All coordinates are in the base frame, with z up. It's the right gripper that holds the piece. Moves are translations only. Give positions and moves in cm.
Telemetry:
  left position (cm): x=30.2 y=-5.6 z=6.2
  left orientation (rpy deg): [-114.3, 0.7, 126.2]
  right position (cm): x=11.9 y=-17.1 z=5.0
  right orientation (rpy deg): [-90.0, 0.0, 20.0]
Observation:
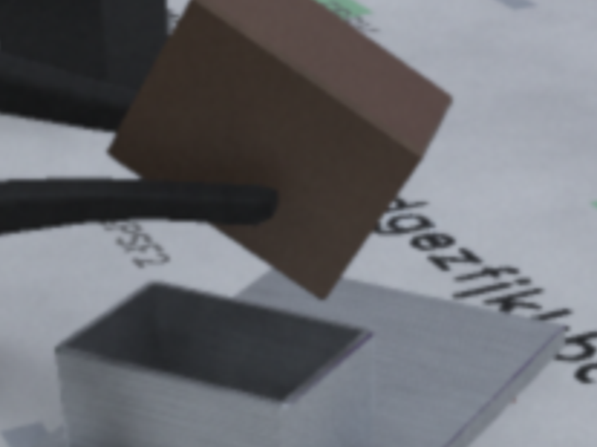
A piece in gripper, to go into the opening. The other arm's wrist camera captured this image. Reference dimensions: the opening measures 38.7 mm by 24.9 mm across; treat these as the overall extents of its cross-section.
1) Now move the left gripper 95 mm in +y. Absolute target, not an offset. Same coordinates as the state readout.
x=30.2 y=3.9 z=6.2

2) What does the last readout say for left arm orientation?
[-114.3, 0.7, 126.2]
